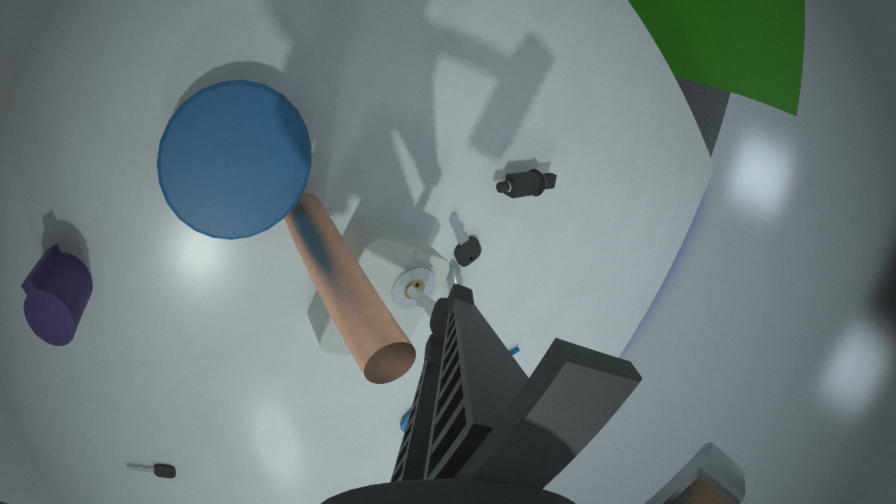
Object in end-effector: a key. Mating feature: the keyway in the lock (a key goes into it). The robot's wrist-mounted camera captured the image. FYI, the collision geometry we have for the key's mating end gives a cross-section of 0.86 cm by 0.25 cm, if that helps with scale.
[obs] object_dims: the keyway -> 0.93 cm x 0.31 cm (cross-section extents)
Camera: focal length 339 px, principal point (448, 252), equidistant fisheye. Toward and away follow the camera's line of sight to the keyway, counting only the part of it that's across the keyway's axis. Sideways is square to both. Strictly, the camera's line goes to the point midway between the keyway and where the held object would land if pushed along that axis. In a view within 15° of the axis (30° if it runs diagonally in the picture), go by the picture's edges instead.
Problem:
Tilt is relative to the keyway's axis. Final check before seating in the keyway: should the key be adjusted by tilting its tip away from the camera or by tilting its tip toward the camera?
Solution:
It should be adjusted by tilting its tip 4° toward the camera.

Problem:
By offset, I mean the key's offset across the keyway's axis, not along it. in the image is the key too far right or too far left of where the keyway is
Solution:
too far left

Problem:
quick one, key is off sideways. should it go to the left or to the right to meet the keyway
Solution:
to the right

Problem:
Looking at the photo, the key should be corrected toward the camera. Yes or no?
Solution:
No

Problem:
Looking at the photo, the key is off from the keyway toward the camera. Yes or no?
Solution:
Yes

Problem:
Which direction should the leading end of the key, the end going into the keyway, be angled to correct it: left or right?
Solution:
right

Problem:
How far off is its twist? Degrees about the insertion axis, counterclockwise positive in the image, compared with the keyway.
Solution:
+10

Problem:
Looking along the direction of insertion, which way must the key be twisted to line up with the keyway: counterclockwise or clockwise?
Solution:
clockwise

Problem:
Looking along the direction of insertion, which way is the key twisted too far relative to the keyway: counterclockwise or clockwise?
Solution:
counterclockwise
